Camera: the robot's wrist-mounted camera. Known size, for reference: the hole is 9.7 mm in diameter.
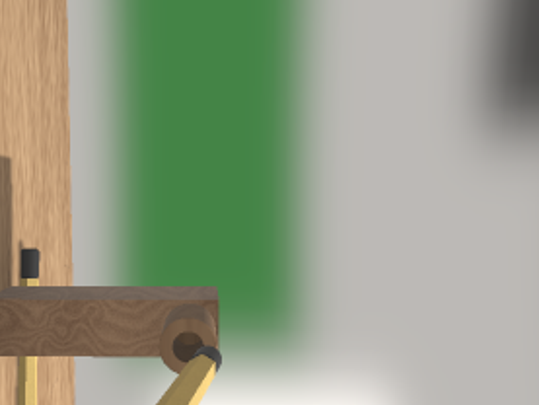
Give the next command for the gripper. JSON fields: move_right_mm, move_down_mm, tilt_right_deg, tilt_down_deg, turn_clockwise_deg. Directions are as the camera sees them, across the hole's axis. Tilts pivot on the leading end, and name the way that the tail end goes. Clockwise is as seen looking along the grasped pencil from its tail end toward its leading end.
{"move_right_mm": -6.2, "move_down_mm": -1.4, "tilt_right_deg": 8, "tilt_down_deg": -1, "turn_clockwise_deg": 0}
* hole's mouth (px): (188, 347)
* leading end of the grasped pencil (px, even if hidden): (208, 358)
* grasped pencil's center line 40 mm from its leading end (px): (186, 391)
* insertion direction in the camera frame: [0.09, -0.07, 0.99]

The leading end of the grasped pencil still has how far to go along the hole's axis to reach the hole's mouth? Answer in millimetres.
Can't tell exactly when looking along the axis: roughly 0 to 26 mm. A side view would settle it.
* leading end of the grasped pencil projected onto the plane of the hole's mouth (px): (208, 352)
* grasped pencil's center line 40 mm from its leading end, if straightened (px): (210, 391)
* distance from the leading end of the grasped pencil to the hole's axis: 6.3 mm
